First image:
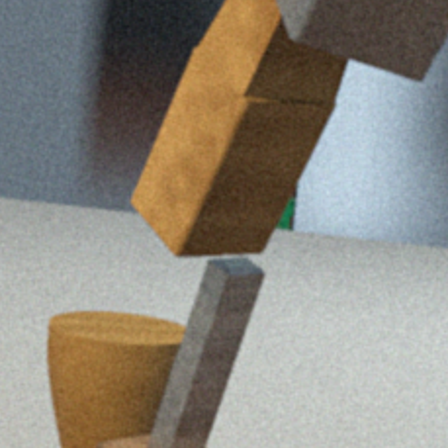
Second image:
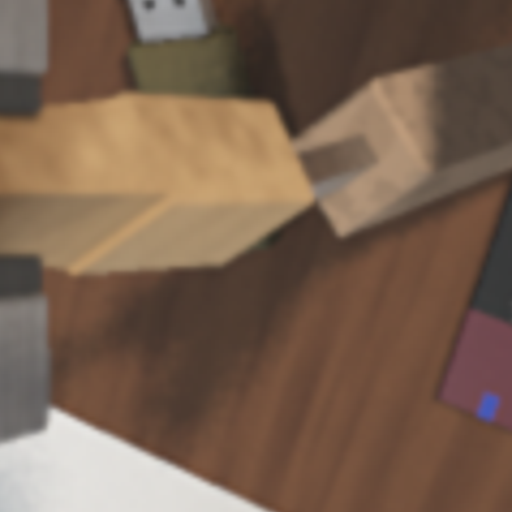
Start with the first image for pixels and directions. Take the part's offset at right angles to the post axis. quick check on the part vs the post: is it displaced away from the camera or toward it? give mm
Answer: toward the camera, 4.0 mm

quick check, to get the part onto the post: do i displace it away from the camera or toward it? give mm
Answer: away from the camera, 4.0 mm

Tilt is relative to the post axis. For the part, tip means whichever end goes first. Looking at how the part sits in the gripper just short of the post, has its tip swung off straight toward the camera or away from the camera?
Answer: Its tip has swung 9° away from the camera.

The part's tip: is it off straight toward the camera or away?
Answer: Away, by 9°.

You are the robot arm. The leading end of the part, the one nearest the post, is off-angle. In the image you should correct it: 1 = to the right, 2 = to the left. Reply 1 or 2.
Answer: 1

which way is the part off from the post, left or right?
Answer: left

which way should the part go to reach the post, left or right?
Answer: right

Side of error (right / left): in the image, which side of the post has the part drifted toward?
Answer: Left
